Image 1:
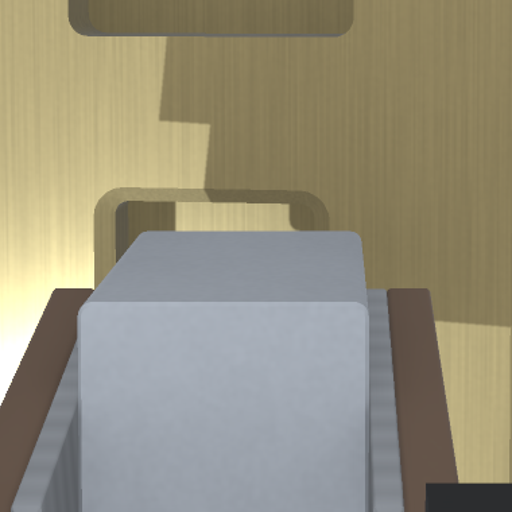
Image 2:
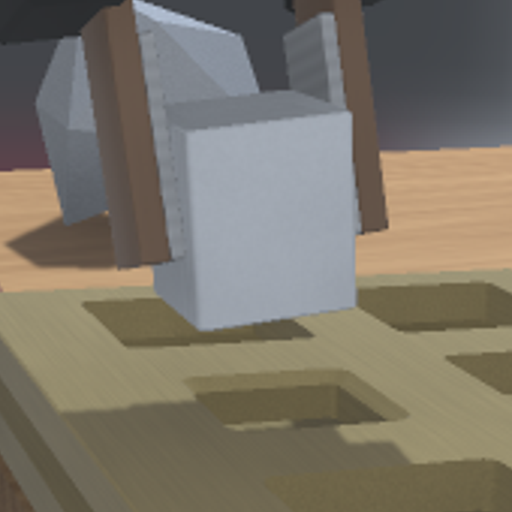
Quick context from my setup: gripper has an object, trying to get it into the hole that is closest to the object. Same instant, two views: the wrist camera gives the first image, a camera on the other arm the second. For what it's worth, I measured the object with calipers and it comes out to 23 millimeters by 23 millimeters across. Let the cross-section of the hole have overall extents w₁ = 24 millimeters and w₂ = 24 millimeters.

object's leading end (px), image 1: (249, 341)
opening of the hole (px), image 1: (210, 307)
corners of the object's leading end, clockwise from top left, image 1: (136, 230), (361, 230), (361, 452), (137, 452)
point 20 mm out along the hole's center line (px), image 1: (168, 366)
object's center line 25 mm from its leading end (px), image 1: (225, 439)
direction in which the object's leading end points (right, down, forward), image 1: [0.00, -0.03, 1.00]
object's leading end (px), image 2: (252, 300)
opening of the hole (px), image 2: (292, 397)
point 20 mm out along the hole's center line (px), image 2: (299, 263)
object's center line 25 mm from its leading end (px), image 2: (242, 120)
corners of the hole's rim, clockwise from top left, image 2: (191, 380), (337, 371), (400, 416), (242, 428)
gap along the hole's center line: 15 mm
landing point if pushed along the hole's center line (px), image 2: (248, 403)
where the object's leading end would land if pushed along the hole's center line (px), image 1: (272, 299)

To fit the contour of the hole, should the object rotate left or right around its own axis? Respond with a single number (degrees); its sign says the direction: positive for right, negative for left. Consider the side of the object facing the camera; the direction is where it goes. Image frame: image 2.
0

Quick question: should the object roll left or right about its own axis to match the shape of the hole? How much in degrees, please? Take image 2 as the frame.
0°

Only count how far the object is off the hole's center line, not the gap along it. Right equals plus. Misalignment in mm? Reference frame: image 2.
-6 mm

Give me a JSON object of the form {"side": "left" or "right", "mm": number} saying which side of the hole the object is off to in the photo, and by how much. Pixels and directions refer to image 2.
{"side": "left", "mm": 6}

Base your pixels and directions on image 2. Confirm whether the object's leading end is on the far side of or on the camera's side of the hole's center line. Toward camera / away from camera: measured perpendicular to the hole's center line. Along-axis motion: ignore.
camera's side

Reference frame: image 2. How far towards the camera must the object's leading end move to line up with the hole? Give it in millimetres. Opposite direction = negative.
-4

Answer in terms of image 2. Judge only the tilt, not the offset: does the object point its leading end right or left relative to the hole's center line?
right

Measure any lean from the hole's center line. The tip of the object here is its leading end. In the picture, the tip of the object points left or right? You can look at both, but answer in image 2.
right

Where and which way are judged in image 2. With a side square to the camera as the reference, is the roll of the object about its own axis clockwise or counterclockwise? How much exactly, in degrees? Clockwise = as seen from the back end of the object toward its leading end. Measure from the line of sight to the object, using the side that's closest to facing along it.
counterclockwise, 18°

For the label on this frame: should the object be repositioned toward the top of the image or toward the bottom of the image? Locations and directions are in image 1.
Bottom

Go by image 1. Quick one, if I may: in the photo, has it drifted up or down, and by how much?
Up, 1 mm
